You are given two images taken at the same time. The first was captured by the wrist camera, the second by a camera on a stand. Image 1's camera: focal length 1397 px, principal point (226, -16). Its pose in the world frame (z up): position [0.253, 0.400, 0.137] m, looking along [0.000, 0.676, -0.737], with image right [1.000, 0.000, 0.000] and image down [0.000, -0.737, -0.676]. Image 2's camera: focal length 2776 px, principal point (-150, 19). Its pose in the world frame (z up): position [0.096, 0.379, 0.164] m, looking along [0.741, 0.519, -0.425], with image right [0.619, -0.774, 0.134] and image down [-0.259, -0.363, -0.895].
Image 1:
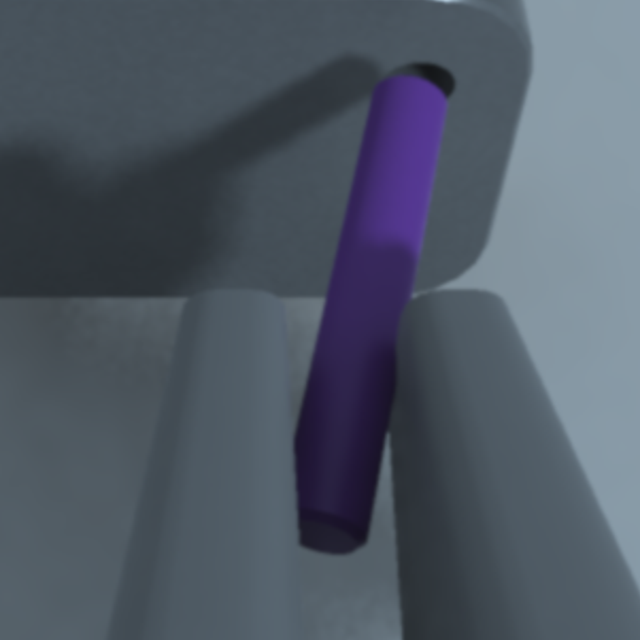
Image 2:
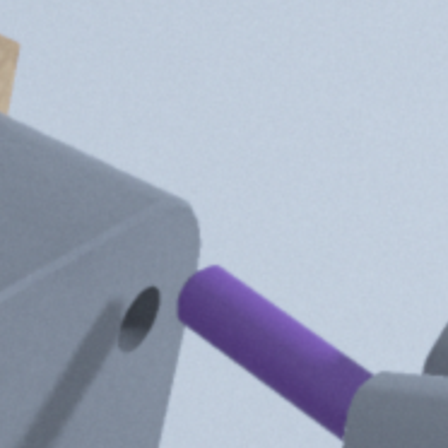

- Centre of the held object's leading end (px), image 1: (410, 95)
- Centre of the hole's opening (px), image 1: (417, 86)
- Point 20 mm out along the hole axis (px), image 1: (444, 319)
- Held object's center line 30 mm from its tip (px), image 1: (328, 496)
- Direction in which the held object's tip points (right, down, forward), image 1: [0.24, -0.72, 0.65]
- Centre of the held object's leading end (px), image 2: (198, 292)
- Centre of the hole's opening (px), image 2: (139, 319)
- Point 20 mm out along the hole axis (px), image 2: (357, 430)
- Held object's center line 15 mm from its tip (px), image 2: (337, 392)
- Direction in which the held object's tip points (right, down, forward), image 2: [-0.60, -0.43, 0.68]
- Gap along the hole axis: 5.2 mm
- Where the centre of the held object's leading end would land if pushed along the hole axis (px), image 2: (141, 264)
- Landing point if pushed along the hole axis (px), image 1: (404, 39)
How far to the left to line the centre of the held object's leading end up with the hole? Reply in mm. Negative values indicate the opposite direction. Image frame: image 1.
-0.6
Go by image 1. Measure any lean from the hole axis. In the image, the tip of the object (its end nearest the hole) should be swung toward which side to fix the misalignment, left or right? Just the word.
left
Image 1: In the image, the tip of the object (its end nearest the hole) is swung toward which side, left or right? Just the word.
right
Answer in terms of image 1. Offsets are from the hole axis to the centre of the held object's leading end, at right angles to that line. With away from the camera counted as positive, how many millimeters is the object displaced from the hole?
-5.8 mm
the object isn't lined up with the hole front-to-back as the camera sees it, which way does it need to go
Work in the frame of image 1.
back, away from the camera
